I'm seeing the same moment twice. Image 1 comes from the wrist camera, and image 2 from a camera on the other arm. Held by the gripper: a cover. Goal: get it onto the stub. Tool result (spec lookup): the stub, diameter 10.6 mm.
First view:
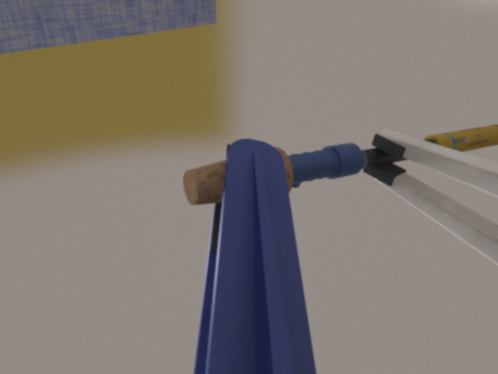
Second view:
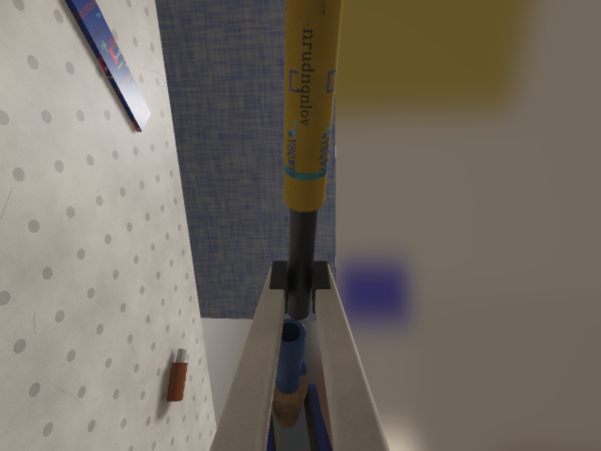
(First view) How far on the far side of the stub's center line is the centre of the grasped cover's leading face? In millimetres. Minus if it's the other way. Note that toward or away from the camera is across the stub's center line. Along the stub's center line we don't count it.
-5
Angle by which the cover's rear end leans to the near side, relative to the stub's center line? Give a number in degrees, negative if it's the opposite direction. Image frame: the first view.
0
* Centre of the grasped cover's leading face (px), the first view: (351, 158)
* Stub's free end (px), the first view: (360, 159)
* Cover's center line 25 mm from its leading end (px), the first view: (315, 165)
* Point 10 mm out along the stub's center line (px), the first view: (347, 162)
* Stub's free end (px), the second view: (298, 311)
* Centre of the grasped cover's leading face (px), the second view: (289, 332)
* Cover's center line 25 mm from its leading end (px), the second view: (288, 360)
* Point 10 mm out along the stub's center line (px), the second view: (297, 324)
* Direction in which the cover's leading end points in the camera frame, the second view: [0.03, -0.78, -0.62]
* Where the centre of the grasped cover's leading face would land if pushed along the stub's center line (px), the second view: (289, 317)
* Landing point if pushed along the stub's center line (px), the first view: (367, 156)
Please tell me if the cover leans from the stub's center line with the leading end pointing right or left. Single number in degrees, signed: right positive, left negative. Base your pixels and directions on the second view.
0
